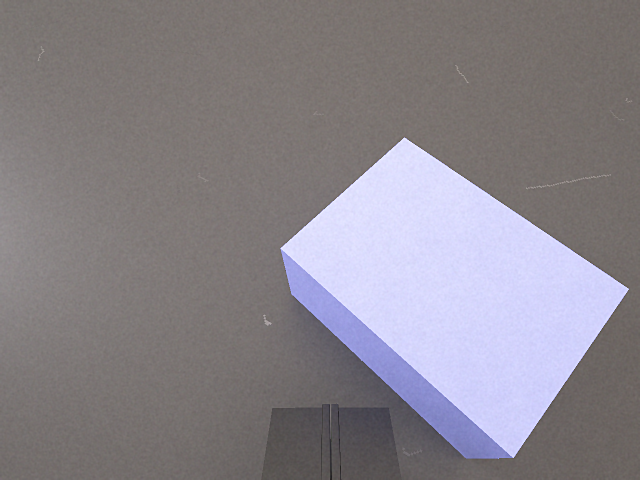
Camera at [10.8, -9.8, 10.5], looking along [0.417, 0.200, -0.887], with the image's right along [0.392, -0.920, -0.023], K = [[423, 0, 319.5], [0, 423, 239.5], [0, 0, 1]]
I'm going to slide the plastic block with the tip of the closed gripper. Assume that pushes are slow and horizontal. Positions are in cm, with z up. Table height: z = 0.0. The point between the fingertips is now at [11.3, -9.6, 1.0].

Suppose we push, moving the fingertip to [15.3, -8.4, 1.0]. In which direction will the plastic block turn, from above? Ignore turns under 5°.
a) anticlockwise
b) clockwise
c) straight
b
